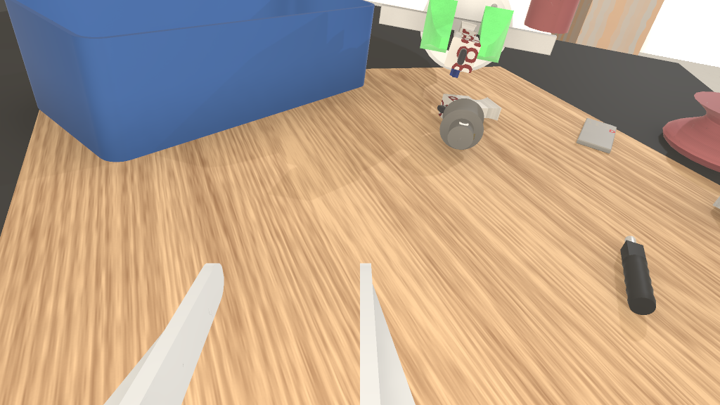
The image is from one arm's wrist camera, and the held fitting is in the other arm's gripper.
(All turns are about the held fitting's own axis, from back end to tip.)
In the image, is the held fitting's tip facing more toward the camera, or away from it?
toward
